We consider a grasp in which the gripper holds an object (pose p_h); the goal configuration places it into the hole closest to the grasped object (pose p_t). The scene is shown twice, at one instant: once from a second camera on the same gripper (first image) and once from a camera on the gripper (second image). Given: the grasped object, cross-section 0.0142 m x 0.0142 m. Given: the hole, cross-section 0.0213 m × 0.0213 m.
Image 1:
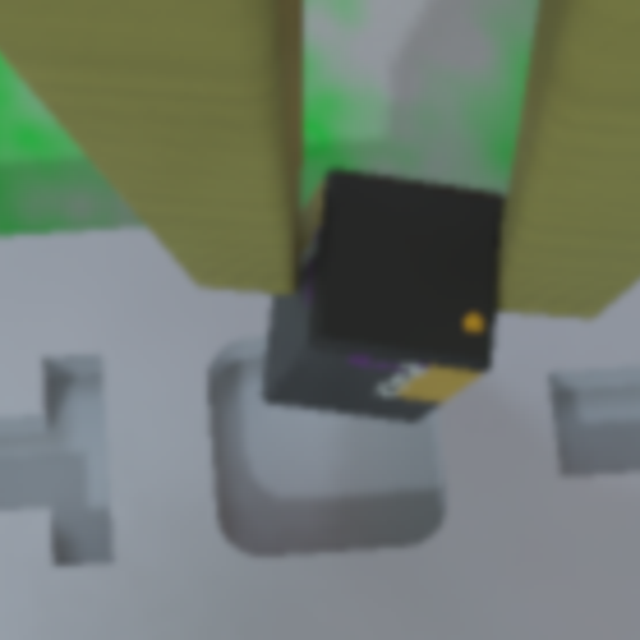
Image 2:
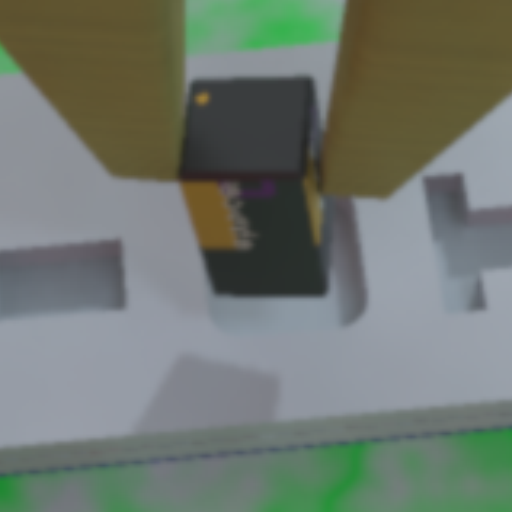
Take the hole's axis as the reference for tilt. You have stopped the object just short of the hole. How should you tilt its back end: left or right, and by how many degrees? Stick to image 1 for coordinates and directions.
Left, 8.5°
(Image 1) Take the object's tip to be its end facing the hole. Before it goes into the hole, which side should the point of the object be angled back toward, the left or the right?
It should be angled back toward the right.
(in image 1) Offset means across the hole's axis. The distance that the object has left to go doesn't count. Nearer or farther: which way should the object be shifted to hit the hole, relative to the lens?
Nearer
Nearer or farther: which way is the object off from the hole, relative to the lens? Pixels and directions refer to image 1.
Farther
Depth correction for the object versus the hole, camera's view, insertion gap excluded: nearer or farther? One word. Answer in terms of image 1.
nearer
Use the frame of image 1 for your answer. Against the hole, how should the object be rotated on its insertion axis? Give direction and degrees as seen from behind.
Anticlockwise 10.1°
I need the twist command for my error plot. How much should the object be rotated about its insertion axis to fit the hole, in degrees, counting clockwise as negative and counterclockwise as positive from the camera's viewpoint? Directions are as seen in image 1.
10.1°
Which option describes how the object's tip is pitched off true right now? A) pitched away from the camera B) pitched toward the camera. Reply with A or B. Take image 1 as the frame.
A
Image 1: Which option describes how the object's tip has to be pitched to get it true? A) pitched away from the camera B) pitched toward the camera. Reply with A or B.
B
